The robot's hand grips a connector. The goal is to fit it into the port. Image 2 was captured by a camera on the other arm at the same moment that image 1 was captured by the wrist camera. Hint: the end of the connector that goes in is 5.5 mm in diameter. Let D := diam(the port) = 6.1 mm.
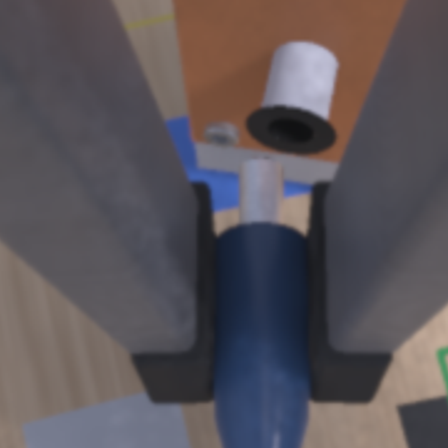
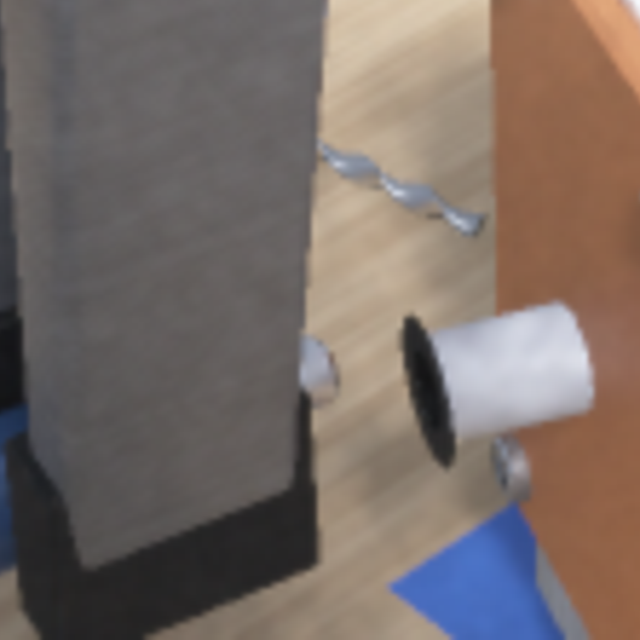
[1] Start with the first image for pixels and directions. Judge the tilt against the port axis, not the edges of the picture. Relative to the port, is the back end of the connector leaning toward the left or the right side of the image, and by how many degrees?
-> Toward the right side, 10 degrees

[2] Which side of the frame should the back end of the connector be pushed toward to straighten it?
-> Left

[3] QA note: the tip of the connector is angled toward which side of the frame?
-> Left

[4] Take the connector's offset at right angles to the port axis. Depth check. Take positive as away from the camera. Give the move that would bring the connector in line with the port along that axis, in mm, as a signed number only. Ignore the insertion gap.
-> +2.2

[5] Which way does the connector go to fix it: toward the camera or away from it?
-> Away from the camera, 2.2 mm.

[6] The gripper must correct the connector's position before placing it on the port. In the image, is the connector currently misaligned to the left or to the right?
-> To the left

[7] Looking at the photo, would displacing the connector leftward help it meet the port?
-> No
